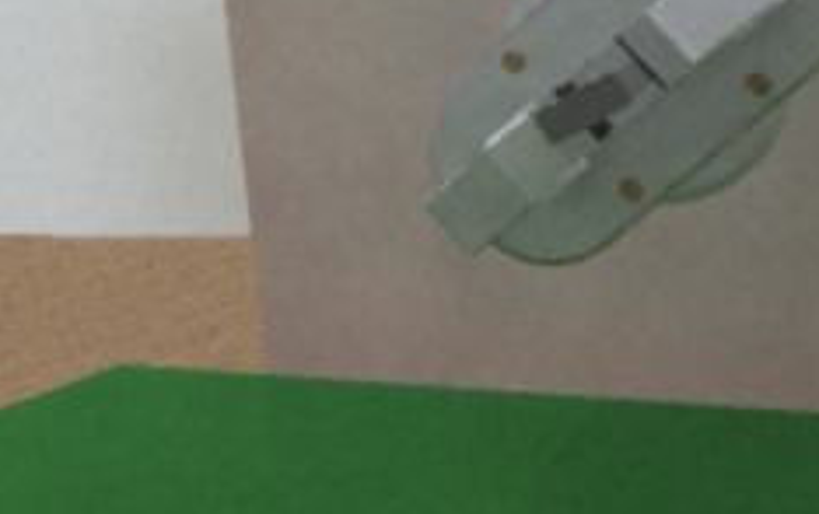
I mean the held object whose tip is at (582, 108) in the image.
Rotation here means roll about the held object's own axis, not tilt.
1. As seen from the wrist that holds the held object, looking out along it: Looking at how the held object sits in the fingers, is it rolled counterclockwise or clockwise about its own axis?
Counterclockwise
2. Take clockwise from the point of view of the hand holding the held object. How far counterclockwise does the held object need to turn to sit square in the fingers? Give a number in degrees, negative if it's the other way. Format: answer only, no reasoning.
-11
